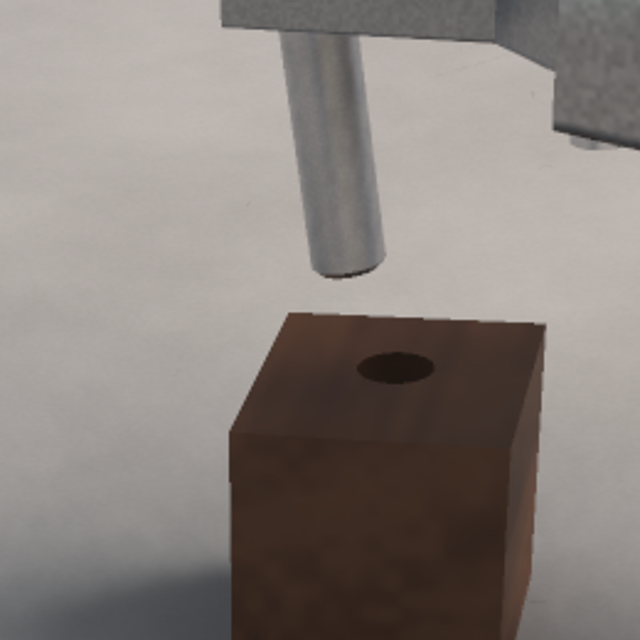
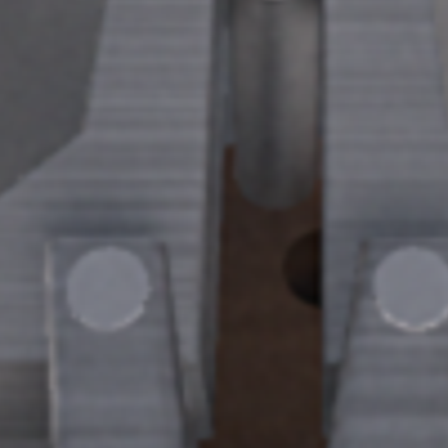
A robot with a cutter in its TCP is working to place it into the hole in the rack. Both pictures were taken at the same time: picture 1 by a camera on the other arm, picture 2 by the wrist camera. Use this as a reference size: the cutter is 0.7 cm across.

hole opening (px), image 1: [395, 367]
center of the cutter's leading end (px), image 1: [349, 268]
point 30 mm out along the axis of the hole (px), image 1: [403, 63]
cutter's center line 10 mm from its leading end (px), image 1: [336, 165]
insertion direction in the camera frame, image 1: [0.09, 0.84, 0.53]
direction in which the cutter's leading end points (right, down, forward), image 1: [0.21, 0.86, 0.47]
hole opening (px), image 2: [323, 268]
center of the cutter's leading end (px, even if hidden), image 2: [276, 177]
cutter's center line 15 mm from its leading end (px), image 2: [275, 75]
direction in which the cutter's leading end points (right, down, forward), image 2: [-0.01, 0.68, 0.73]
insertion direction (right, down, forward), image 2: [0.00, 0.57, 0.82]
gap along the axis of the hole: 11.6 mm
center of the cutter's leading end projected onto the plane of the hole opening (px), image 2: [279, 229]
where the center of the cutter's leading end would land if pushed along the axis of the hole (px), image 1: [347, 381]

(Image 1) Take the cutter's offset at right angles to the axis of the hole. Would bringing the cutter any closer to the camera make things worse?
Yes

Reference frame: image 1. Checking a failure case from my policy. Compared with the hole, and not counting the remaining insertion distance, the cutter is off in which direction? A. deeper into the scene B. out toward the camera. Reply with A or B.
B

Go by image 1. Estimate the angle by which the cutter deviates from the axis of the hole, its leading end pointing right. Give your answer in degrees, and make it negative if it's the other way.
8

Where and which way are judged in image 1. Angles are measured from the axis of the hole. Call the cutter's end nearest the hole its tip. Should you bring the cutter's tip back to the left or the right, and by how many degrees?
The left, 8°

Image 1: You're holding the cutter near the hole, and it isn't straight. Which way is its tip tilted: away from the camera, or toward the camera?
toward

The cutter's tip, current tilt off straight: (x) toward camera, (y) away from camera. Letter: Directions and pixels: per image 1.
x

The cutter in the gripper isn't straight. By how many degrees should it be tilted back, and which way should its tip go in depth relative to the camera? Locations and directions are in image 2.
8°, tip away from the camera

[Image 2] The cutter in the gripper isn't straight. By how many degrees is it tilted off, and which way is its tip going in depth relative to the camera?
8°, tip toward the camera
